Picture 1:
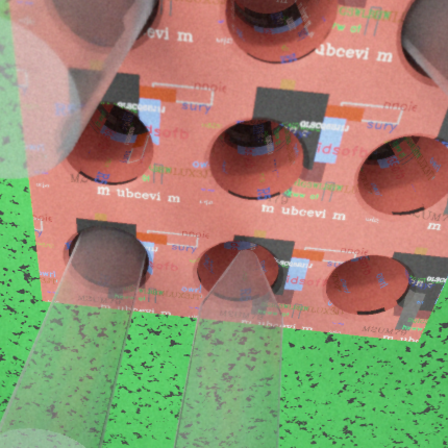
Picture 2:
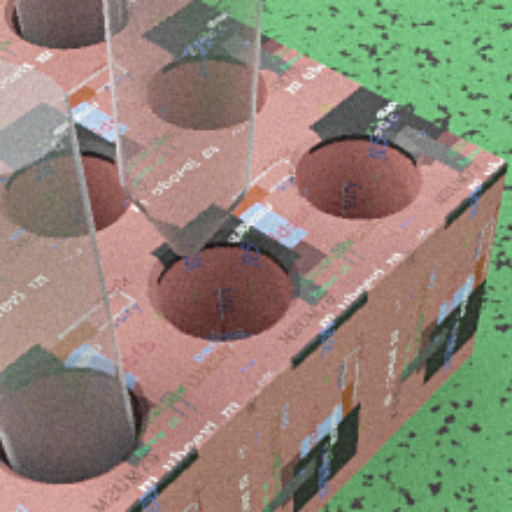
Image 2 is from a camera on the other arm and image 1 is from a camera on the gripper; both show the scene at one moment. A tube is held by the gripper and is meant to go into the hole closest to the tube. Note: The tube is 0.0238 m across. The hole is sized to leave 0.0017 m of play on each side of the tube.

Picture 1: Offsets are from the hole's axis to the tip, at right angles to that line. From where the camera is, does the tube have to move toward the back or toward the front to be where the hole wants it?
back
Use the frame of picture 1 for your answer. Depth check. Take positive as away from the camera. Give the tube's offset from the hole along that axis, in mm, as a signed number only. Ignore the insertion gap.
-10.9
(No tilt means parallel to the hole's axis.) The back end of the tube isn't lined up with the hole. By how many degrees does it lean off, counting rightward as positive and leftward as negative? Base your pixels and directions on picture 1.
-6°
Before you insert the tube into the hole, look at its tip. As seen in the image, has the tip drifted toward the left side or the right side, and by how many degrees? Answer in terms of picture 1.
The right side, 6 degrees
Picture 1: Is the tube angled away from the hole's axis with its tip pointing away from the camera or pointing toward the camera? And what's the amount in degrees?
Toward, 10°
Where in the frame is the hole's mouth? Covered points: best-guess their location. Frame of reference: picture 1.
(237, 275)
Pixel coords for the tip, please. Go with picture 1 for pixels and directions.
(247, 255)
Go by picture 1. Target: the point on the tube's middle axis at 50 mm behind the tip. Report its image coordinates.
(228, 421)
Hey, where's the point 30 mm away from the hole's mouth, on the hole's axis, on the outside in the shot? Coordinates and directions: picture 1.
(237, 352)
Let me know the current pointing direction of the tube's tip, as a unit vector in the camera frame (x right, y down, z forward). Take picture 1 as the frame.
[0.16, -0.64, 0.75]
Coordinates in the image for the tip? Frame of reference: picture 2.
(186, 243)
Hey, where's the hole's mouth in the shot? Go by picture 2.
(224, 284)
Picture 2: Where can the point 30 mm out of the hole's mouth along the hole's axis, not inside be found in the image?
(214, 159)
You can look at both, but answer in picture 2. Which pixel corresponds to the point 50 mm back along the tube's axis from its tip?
(184, 49)
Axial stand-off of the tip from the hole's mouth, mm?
2.6 mm
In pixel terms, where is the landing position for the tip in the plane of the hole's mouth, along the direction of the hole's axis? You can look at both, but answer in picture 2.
(187, 253)
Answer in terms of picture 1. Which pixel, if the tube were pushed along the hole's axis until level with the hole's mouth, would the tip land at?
(247, 250)
